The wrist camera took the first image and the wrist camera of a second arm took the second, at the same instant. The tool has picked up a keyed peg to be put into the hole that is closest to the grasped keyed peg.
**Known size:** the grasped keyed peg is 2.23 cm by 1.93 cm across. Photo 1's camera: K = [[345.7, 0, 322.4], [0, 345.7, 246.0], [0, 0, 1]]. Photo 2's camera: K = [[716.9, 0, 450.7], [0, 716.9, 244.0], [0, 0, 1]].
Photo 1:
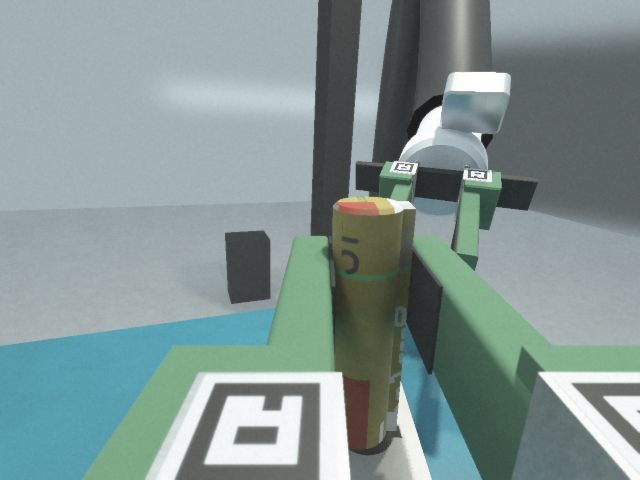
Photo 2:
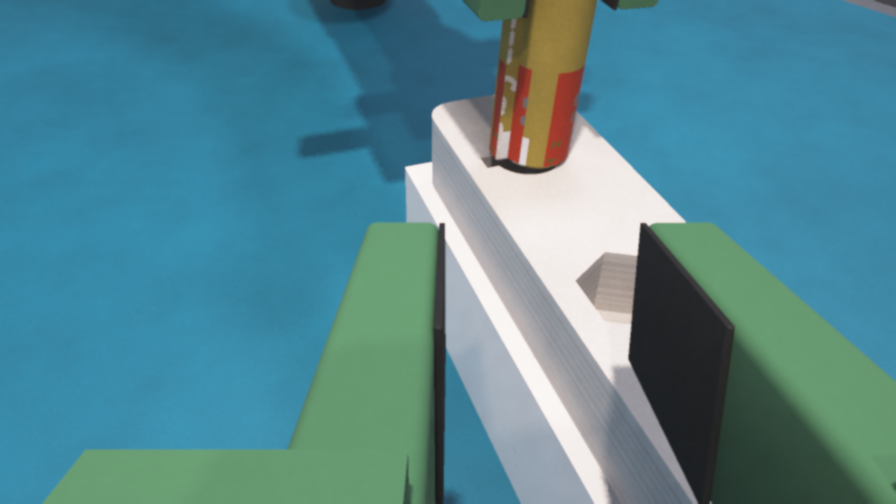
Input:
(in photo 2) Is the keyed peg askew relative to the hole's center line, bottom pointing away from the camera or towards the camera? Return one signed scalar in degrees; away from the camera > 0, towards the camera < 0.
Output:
-1
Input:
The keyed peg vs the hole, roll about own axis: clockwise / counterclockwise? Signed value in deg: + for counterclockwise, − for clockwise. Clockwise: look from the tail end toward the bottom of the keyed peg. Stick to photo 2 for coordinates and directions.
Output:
0
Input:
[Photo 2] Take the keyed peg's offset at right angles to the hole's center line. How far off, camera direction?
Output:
0.7 mm too far from the camera.
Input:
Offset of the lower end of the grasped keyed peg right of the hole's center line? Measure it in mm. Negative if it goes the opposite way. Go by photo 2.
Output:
1.9
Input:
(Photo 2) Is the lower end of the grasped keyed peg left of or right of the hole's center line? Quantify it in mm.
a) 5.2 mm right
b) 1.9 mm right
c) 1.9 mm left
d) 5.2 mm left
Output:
b
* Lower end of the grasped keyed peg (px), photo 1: (358, 427)
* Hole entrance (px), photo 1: (363, 429)
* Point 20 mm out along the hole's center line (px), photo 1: (368, 383)
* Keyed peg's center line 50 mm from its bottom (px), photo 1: (363, 300)
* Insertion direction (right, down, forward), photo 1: [-0.04, 0.94, 0.33]
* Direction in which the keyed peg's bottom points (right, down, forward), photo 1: [0.00, 0.94, 0.33]
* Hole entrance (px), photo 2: (526, 154)
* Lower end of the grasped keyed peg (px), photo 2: (533, 151)
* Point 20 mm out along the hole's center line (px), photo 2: (532, 89)
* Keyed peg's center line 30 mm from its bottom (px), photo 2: (548, 50)
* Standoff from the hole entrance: 0.5 mm
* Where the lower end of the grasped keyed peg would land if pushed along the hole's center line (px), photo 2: (533, 153)
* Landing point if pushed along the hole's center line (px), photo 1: (358, 428)
